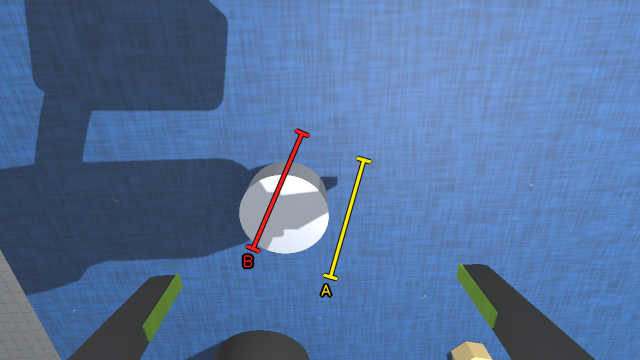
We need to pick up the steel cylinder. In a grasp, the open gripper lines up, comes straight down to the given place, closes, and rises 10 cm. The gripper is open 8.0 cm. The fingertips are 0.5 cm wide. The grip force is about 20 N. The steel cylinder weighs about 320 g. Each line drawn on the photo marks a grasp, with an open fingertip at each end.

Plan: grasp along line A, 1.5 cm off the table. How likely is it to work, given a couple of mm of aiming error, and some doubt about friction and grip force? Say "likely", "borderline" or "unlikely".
unlikely
